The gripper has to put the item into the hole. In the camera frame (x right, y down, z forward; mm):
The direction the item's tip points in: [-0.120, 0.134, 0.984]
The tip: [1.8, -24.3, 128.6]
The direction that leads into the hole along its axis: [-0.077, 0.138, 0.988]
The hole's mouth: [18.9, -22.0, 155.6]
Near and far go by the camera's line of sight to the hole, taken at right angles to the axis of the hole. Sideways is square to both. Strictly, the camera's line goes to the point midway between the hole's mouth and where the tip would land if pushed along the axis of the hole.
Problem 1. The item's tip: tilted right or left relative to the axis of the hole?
left
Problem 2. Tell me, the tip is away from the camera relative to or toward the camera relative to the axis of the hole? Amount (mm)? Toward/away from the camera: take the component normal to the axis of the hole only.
toward, 10 mm
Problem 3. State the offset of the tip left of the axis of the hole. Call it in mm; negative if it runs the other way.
17
